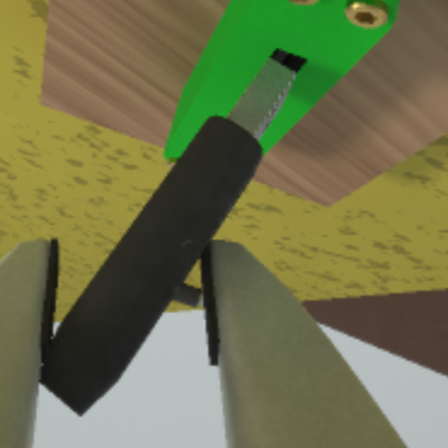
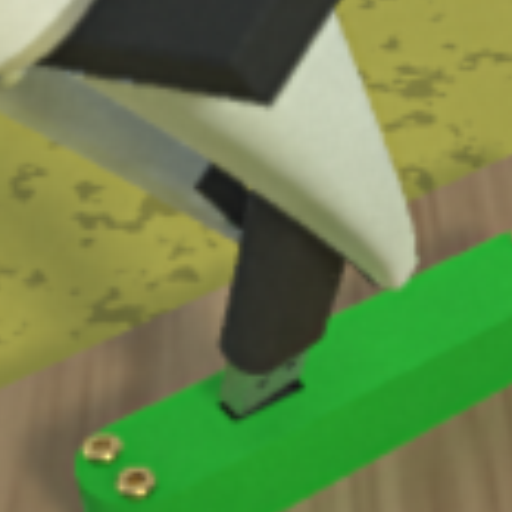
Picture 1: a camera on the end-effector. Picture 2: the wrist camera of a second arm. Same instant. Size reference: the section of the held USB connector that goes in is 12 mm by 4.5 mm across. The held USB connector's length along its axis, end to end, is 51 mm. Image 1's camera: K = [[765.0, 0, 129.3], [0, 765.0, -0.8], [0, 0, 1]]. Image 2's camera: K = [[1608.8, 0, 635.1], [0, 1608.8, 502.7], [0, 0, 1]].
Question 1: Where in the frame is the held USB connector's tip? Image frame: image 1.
(276, 81)
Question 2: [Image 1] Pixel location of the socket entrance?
(279, 70)
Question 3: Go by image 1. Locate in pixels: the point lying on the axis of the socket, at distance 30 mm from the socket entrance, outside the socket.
(230, 269)
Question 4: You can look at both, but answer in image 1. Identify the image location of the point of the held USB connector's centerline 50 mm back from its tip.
(66, 387)
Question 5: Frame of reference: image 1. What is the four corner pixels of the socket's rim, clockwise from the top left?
(276, 47), (308, 59), (281, 90), (252, 80)
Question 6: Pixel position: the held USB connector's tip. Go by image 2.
(260, 385)
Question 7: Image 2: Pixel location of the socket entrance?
(261, 395)
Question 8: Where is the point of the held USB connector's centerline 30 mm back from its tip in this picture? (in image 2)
(293, 256)
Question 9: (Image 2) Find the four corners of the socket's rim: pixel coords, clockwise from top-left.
(215, 405), (287, 369), (306, 386), (235, 423)
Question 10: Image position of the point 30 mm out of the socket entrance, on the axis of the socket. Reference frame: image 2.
(243, 227)
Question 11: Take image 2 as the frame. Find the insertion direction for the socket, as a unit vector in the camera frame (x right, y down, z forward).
[-0.09, 0.69, 0.72]
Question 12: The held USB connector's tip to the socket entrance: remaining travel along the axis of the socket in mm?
2.0 mm
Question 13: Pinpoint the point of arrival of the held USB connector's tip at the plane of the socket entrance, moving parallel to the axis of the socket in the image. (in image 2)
(261, 396)
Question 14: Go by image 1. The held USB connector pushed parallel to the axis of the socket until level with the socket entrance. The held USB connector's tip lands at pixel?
(279, 70)
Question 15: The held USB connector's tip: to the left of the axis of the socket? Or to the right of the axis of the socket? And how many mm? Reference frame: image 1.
0.0 mm
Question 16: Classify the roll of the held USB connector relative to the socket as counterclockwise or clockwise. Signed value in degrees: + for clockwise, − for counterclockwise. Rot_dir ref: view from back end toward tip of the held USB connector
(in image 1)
-8
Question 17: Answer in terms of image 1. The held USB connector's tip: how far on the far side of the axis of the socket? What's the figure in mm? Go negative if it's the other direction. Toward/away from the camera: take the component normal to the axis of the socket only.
-0.1
